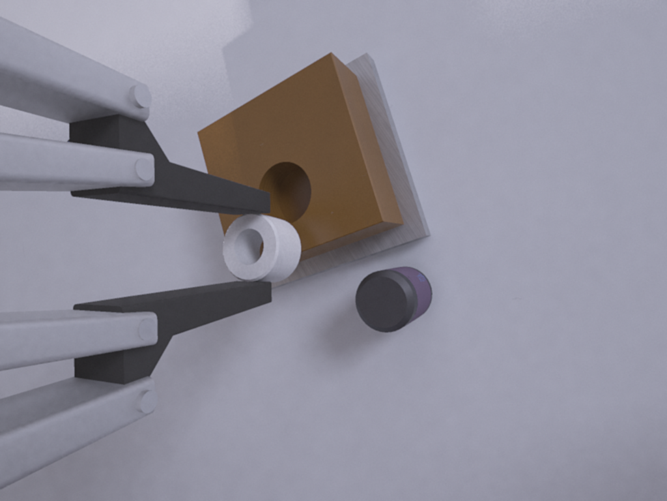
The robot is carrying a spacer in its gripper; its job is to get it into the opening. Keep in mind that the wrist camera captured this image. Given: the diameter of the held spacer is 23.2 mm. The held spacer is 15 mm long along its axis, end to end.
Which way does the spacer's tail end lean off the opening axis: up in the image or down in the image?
Up
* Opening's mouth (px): (283, 193)
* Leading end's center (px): (273, 250)
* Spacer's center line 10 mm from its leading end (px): (256, 247)
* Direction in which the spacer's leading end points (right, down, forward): [0.43, 0.08, 0.90]
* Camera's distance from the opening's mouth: 15.9 cm
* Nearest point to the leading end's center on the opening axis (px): (273, 191)
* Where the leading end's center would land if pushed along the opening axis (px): (283, 250)
